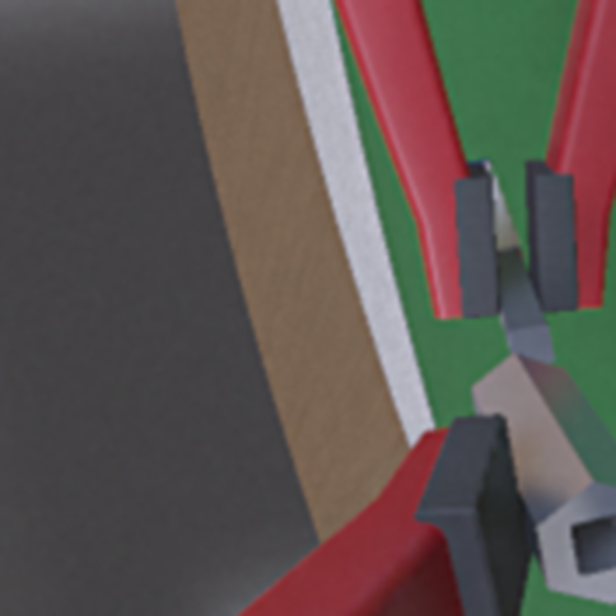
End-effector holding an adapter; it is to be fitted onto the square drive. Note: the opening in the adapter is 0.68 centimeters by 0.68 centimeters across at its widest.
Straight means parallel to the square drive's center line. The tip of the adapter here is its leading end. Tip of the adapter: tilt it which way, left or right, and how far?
5° to the right
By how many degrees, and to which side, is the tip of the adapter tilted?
5° to the left
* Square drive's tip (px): (531, 346)
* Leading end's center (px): (522, 403)
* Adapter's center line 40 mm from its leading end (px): (596, 531)
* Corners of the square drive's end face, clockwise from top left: (507, 331), (548, 324), (554, 361), (514, 369)
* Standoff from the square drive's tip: 19.9 mm
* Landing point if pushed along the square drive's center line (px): (507, 352)
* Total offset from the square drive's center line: 3.8 mm
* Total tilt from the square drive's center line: 5 deg
